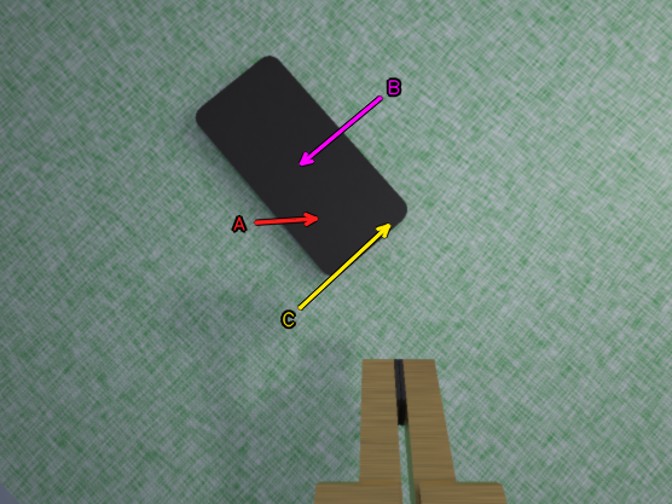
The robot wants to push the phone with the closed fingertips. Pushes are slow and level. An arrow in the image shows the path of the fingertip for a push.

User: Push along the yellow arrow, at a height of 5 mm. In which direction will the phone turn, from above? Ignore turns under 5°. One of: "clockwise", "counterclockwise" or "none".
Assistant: counterclockwise
